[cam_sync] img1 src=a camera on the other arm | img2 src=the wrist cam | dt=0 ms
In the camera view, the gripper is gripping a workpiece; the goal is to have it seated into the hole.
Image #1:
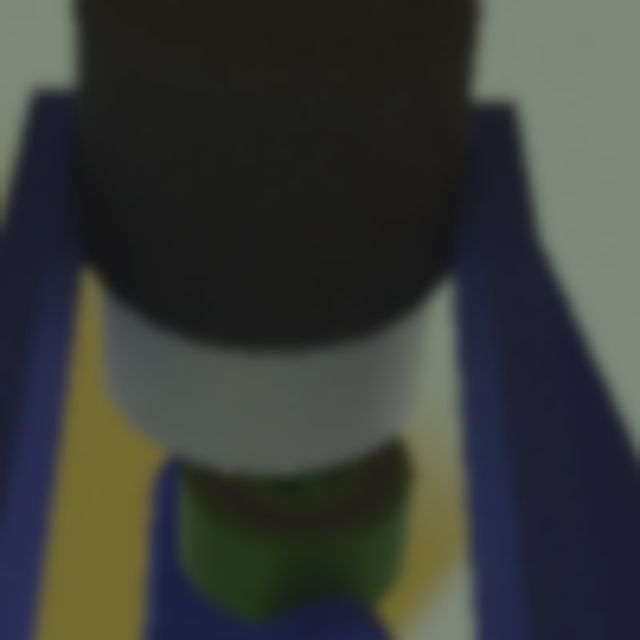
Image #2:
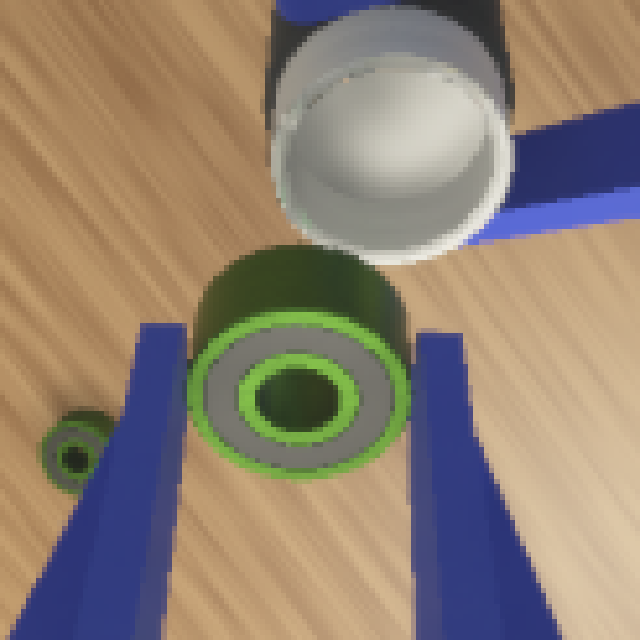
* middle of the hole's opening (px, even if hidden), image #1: (263, 367)
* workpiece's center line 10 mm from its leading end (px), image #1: (293, 532)
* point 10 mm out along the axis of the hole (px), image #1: (261, 448)
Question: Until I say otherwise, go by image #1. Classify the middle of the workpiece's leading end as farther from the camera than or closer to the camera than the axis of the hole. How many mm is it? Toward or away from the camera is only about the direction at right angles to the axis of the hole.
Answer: 12.9 mm farther
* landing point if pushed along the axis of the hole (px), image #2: (305, 222)
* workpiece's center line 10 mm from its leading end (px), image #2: (298, 387)
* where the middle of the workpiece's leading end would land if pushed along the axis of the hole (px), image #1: (305, 288)
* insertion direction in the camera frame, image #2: [0.07, -0.67, 0.73]
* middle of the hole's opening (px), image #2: (390, 167)
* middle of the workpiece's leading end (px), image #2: (300, 332)
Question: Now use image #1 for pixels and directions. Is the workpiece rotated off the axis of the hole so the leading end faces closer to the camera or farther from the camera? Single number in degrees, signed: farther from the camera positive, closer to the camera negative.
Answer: 0
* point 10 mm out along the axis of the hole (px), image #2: (392, 211)
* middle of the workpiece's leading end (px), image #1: (296, 464)
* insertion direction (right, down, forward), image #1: [0.00, -0.82, -0.57]
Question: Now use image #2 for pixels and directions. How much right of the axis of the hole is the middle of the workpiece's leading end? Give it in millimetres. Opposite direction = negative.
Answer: -10.8
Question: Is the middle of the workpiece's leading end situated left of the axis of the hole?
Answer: yes
